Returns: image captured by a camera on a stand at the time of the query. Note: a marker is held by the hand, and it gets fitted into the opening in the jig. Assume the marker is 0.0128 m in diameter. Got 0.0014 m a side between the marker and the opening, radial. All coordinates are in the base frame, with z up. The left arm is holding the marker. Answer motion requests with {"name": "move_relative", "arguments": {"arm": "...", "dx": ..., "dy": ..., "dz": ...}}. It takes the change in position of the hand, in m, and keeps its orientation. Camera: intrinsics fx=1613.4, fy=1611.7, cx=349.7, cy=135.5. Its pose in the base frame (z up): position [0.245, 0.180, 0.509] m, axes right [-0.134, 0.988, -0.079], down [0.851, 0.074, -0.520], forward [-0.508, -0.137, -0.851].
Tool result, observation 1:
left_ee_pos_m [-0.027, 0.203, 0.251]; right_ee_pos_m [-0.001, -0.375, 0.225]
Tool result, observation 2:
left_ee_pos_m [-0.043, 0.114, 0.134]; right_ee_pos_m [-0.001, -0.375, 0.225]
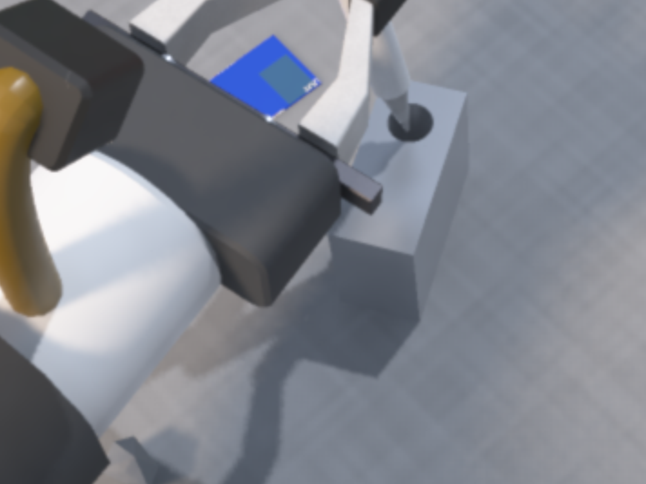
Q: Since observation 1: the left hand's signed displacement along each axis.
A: [-0.016, -0.089, -0.117]

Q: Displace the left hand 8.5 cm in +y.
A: {"name": "move_relative", "arguments": {"arm": "left", "dx": 0.000, "dy": 0.085, "dz": 0.000}}
